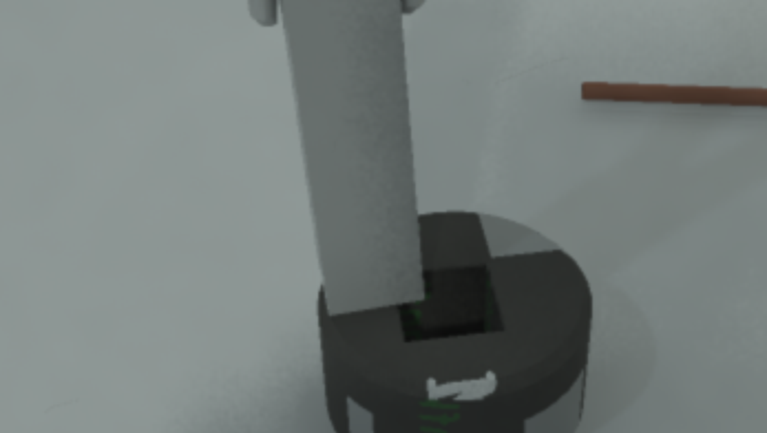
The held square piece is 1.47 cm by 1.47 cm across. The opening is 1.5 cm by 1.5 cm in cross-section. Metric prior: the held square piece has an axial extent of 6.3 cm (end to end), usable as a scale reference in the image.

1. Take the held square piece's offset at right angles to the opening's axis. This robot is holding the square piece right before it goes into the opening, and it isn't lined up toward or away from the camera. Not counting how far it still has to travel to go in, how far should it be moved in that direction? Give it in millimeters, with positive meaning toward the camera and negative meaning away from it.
+5.6 mm
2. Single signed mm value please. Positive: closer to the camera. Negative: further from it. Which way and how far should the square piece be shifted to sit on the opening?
5.6
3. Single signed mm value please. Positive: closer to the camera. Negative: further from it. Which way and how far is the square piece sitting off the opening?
-5.6
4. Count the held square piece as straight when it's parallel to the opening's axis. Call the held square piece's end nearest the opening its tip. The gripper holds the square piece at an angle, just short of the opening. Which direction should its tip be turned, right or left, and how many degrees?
Left, 2 degrees
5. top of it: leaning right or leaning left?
left
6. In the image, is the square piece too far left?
Yes
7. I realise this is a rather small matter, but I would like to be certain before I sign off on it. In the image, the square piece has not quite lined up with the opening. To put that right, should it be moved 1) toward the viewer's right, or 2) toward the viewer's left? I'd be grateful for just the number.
1
